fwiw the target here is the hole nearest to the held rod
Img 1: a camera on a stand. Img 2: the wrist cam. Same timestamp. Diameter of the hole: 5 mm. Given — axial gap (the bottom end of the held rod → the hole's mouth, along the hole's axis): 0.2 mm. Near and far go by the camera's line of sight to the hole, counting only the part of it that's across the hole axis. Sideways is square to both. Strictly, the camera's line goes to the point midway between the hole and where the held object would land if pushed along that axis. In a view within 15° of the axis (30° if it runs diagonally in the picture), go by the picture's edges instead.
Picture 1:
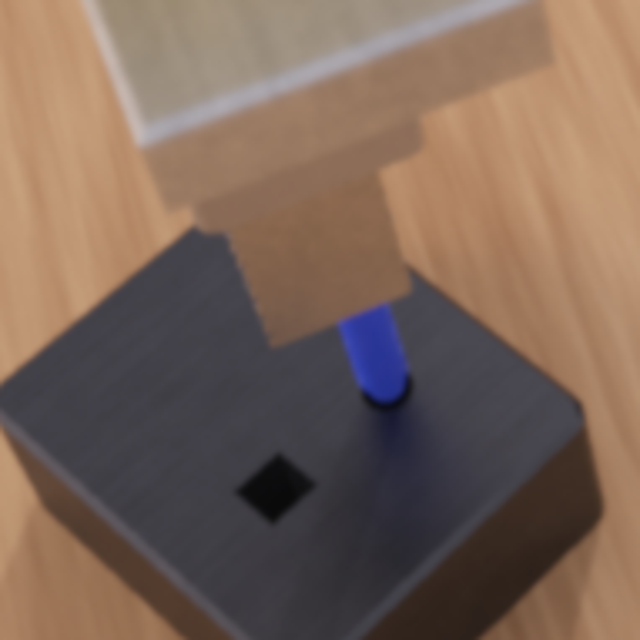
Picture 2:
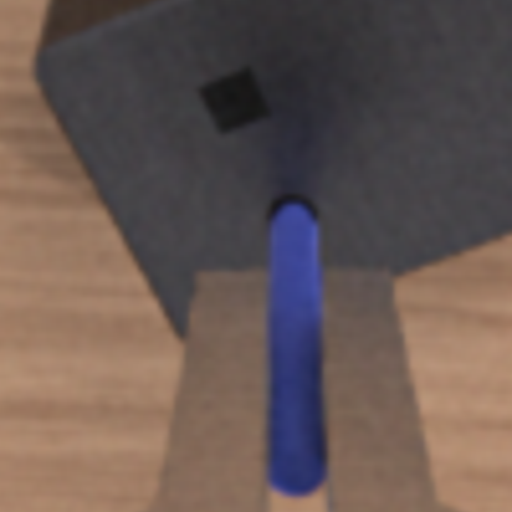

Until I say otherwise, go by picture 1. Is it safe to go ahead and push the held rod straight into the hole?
Yes. It's lined up and straight, so guide it straight in.

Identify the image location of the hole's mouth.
[387, 388]

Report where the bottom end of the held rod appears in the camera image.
[387, 386]

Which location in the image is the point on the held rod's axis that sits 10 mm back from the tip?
[368, 328]

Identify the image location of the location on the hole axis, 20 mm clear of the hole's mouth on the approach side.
[348, 268]

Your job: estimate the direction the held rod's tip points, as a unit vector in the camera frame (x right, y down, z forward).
[0.03, 0.65, 0.76]

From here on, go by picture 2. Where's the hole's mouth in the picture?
[292, 217]

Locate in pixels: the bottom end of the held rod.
[293, 217]

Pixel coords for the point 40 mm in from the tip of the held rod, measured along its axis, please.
[296, 456]

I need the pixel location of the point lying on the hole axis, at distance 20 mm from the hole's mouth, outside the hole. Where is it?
[293, 324]

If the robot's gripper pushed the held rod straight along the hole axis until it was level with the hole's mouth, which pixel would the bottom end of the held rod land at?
[293, 217]

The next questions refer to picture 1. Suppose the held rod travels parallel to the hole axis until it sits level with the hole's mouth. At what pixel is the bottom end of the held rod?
[387, 387]
